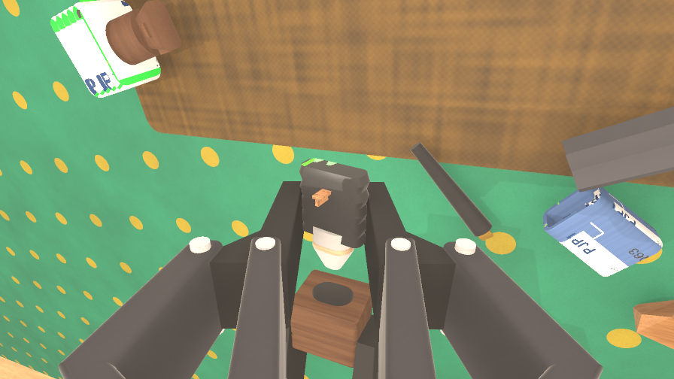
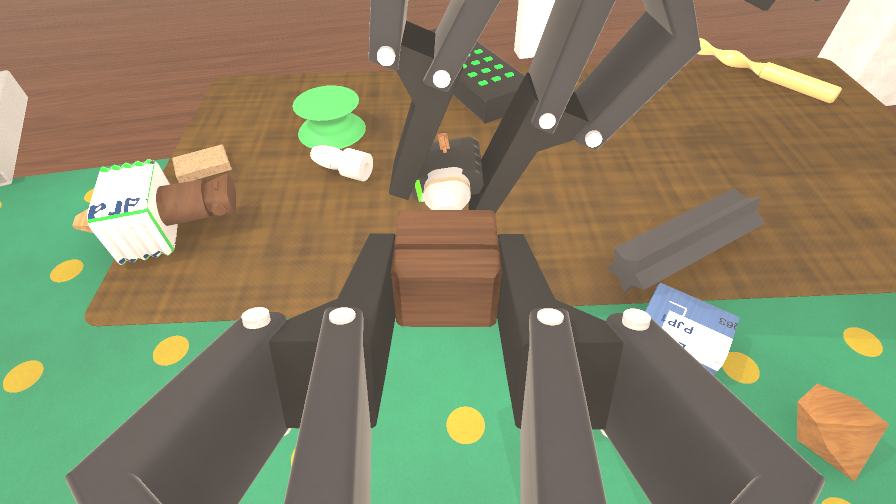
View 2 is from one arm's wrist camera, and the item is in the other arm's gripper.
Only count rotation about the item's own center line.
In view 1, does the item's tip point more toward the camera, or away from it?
Away
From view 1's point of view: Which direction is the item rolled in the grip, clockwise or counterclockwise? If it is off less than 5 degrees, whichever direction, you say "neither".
Clockwise
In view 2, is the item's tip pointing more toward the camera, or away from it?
Toward
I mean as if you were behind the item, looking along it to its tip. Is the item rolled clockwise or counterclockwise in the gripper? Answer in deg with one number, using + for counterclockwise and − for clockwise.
-32
